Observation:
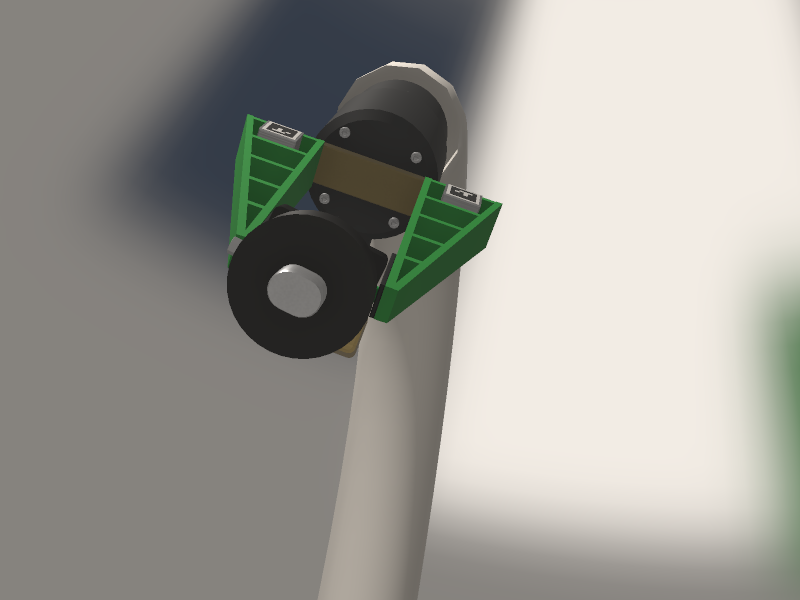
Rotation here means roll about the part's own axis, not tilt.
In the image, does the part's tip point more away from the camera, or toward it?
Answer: Toward
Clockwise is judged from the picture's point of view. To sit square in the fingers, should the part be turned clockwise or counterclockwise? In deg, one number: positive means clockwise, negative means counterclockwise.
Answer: -7.4
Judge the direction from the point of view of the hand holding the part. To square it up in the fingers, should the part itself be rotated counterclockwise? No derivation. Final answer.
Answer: No
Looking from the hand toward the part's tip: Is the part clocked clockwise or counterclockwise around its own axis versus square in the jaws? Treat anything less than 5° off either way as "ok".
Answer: Counterclockwise
